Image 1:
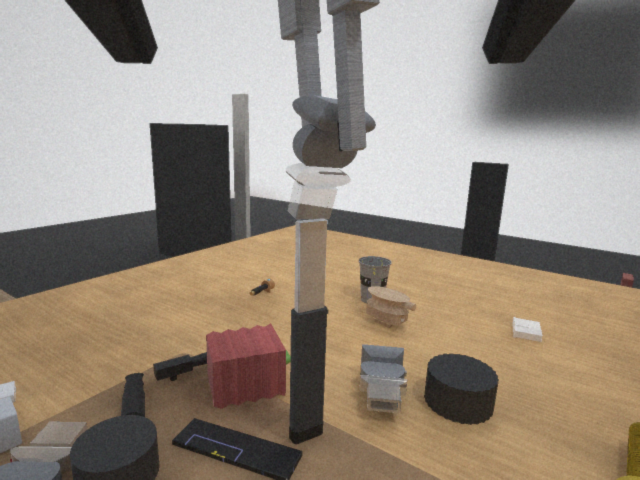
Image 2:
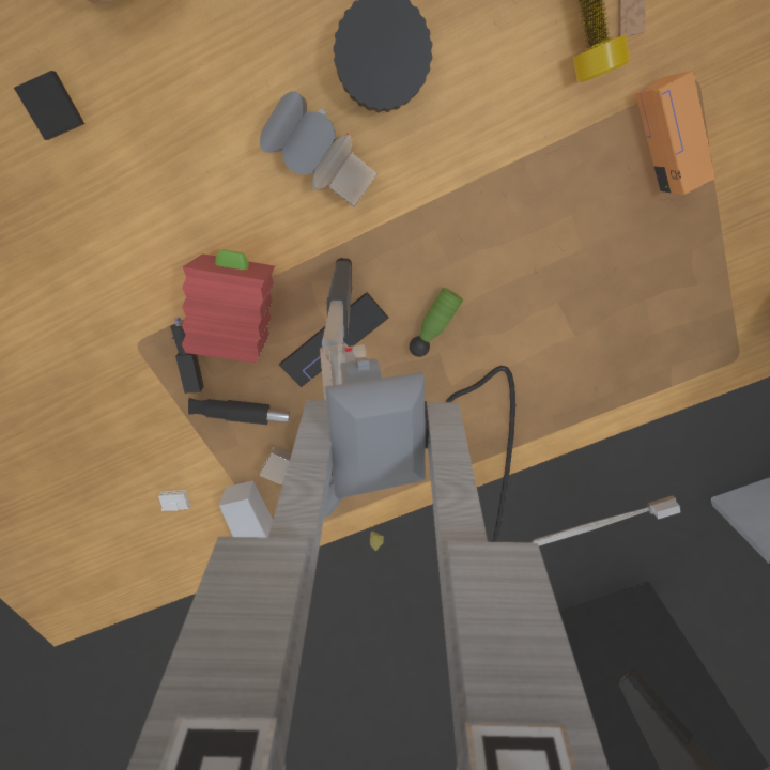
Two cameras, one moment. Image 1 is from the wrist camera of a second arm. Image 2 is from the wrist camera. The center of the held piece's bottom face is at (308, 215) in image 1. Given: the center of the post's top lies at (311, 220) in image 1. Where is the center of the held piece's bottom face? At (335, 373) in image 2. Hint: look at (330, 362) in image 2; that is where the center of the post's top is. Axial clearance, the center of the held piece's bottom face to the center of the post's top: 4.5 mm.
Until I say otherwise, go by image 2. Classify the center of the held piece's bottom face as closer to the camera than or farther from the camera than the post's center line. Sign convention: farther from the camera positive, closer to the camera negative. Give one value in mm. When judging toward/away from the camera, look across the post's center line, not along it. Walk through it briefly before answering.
Image 2: leading end at (335, 373), post at (330, 362)
Image 1: leading end at (308, 215), post at (311, 220)
Let g be the gap along the axis, d the offset away from image 2's camera, and s the offset to the right in image 2
s ≈ 2.9 mm
In image 2 it looks 4.6 mm out along the axis: 0.39 g + 0.92 d - 0.01 s = 4.6
In image 1 it looks 3.6 mm out along the axis: 0.98 g - 0.07 d - 0.2 s = 3.6
Solving: g = 4.5 mm, d = 3.1 mm
Answer: 3.1

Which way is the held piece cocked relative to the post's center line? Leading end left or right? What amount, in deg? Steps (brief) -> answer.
Leading end at (335, 373)
50 mm back along its center line: (366, 418)
If it were straight, that would be at (328, 431)
The difference has a component of 35.6 px right
At about 2.82 px/mm, that's 35.6 / 2.82 = 12.6 mm
Its tail end leans asin(12.6 / 50) = 15° that way, so its leading end points left
Answer: left, 15°

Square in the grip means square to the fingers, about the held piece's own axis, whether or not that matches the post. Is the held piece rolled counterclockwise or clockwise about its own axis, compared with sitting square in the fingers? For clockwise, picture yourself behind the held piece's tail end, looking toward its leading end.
counterclockwise

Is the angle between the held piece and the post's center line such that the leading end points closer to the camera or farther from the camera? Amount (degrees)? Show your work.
Leading end at (335, 373)
50 mm back along its center line: (366, 418)
If it were straight, that would be at (328, 431)
The difference has a component of 15.4 px closer to the camera
At about 2.46 px/mm, that's 15.4 / 2.46 = 6.3 mm
Its tail end leans asin(6.3 / 50) = 7° that way, so its leading end points farther from the camera
Answer: farther, 7°

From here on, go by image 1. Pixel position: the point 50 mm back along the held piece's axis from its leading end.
(327, 140)

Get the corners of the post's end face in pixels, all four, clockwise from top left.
(295, 220), (322, 218), (328, 220), (299, 223)

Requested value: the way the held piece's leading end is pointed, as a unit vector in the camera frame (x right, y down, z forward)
[-0.24, 0.87, 0.43]

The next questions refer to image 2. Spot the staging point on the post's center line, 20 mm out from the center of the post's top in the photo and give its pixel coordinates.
(327, 381)

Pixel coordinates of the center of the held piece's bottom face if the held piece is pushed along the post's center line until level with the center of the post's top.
(336, 369)

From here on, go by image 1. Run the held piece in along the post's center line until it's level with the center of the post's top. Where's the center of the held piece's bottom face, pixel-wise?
(308, 221)

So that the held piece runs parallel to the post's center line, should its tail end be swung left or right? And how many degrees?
left, 12°

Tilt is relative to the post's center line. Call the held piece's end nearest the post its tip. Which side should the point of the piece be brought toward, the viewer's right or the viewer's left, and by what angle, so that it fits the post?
The viewer's right, 12°
